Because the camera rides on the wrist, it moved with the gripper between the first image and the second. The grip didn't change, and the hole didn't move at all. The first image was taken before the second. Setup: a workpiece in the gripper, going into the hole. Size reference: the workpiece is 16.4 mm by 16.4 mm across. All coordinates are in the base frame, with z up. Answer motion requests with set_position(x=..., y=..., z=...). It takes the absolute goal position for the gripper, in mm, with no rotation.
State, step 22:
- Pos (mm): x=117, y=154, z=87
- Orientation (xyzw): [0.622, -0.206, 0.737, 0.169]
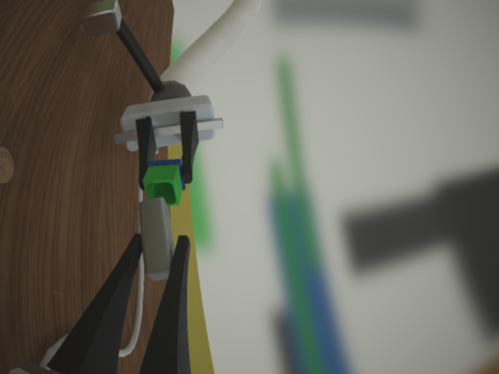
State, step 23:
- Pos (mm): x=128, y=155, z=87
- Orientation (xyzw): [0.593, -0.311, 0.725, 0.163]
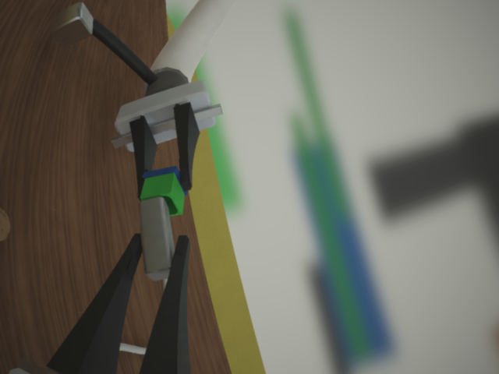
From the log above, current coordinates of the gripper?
x=128, y=155, z=87
